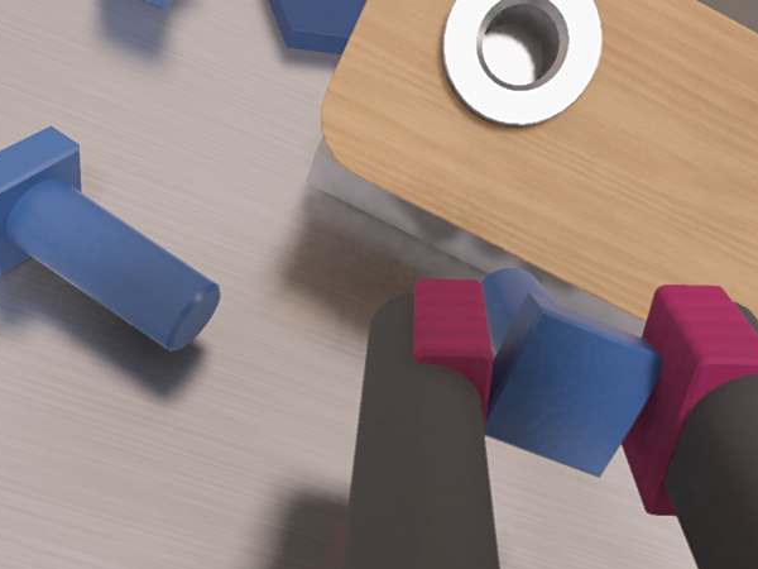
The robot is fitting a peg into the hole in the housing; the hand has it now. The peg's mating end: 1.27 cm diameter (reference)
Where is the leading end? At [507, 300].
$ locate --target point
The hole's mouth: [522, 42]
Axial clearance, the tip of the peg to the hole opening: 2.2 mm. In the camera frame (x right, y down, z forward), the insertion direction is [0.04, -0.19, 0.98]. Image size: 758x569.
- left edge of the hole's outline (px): [483, 43]
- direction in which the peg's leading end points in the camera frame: [-0.02, -0.31, 0.95]
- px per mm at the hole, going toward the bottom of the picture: 6.2
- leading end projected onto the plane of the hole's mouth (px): [506, 298]
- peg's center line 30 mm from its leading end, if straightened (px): [543, 344]
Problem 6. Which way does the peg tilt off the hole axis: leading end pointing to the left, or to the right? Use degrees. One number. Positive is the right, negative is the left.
-3
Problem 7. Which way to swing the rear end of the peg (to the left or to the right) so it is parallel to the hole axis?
left
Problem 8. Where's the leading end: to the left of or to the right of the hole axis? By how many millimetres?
left, 1.2 mm
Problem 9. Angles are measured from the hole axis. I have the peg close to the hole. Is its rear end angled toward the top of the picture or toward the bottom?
Bottom
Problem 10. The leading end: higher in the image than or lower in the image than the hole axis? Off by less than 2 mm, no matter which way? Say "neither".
lower
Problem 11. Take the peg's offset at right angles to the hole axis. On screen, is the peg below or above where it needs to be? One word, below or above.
below
